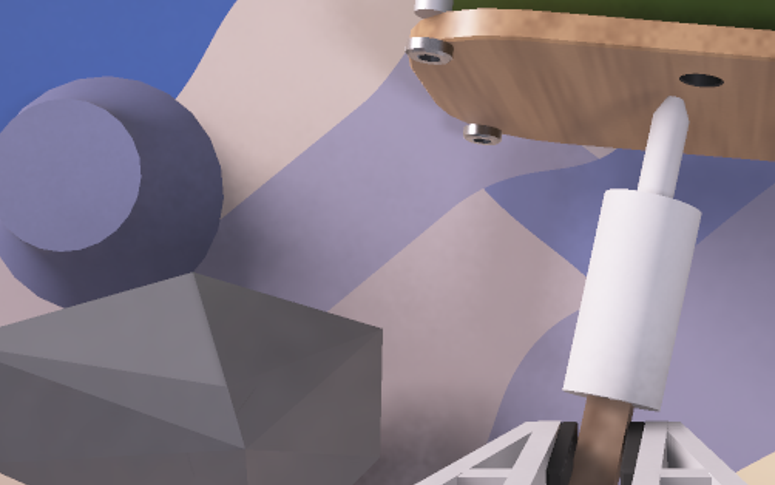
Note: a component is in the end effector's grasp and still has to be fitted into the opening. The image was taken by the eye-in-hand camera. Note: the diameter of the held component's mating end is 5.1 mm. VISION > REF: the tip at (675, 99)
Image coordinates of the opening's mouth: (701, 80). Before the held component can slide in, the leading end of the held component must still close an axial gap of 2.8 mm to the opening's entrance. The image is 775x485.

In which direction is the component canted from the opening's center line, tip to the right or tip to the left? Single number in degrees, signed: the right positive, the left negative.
7
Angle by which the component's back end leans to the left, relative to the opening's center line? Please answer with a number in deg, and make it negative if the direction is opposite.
7
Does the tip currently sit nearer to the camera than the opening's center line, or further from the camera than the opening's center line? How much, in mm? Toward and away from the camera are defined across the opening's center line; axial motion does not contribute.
0.6 mm further
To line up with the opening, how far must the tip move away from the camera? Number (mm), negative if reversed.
-0.6
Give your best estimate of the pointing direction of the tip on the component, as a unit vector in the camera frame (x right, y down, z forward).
[0.20, -0.98, 0.04]
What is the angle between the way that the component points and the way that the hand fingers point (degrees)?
69
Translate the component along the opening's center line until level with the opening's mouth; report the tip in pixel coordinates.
(677, 79)
